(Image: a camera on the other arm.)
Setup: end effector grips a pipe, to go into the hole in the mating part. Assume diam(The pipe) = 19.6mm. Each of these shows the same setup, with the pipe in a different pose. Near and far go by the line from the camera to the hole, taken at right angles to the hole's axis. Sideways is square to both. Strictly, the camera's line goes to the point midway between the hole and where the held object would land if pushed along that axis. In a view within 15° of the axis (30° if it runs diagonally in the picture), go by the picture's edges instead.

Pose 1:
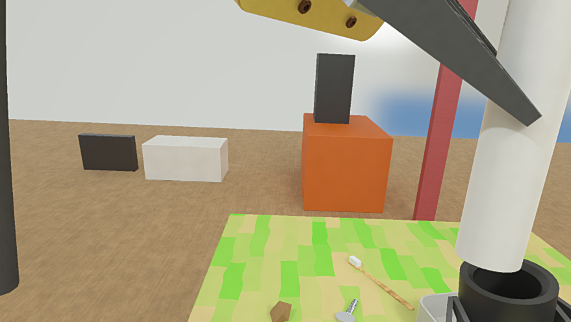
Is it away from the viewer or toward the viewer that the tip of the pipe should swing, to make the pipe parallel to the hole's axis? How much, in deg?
9 deg away
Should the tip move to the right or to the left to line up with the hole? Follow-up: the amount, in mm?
6 mm right
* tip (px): (486, 257)

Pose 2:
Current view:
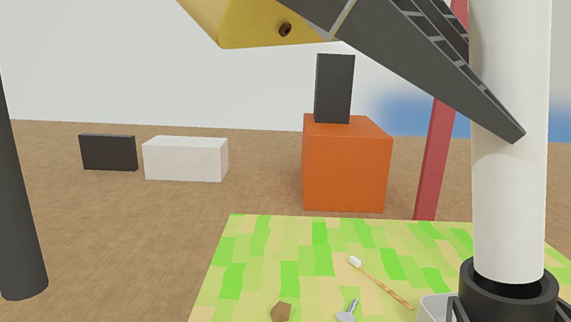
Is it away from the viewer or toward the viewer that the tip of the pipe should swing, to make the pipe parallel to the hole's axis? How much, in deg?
4 deg away
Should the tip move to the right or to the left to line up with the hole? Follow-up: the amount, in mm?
0 mm
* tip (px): (507, 267)

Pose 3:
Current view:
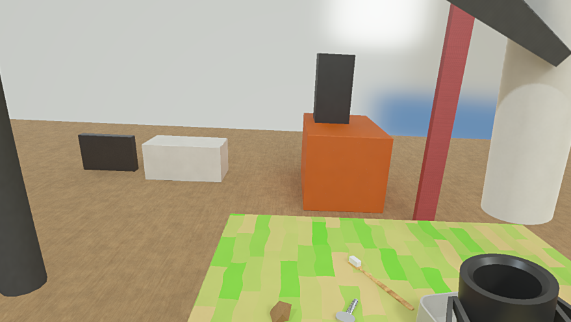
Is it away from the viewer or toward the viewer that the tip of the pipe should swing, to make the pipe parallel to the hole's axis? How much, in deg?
1 deg toward
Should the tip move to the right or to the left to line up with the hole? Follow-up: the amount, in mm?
0 mm
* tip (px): (515, 209)

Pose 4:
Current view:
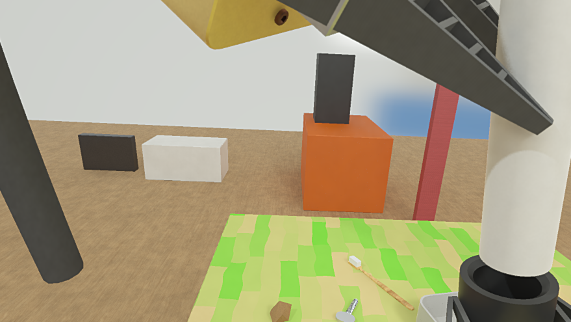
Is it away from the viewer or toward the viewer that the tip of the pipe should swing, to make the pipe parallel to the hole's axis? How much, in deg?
1 deg toward
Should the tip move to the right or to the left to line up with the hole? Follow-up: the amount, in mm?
1 mm left
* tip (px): (513, 257)

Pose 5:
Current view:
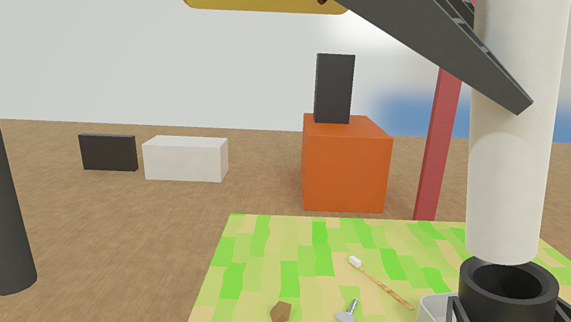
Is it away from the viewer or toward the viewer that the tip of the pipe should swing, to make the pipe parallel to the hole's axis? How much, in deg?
3 deg toward
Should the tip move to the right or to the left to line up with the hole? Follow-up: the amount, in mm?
3 mm right
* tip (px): (499, 246)

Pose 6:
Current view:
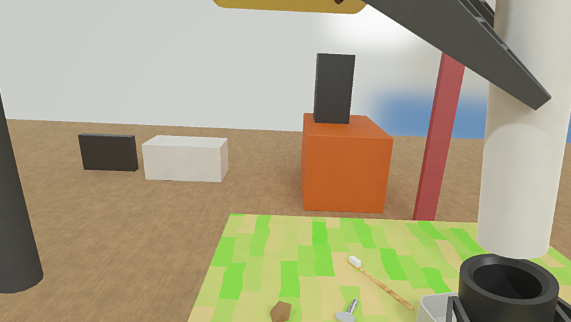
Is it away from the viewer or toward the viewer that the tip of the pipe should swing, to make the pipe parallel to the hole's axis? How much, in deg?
0 deg
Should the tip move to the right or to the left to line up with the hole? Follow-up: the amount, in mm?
0 mm
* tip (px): (510, 242)

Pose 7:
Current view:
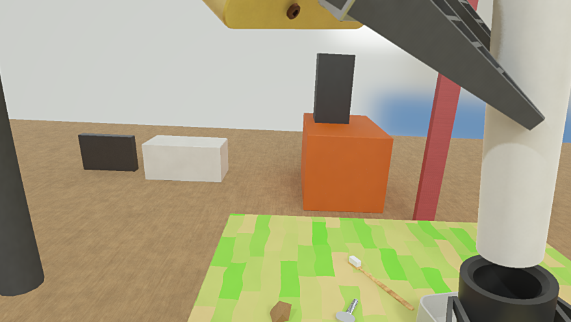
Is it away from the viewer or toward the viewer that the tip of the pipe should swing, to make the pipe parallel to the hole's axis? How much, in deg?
2 deg toward
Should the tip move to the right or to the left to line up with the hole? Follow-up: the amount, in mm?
0 mm
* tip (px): (508, 250)

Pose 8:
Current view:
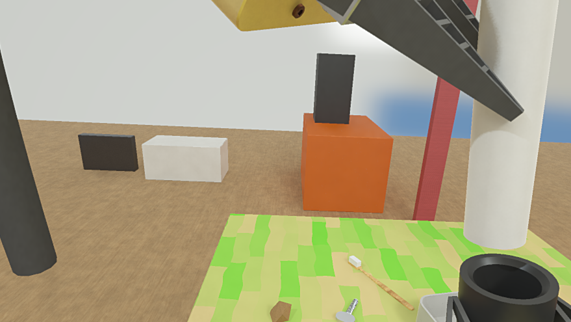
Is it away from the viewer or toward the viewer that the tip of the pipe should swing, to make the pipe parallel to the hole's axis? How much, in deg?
3 deg away
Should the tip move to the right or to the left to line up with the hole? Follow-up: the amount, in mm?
5 mm right
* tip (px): (493, 236)
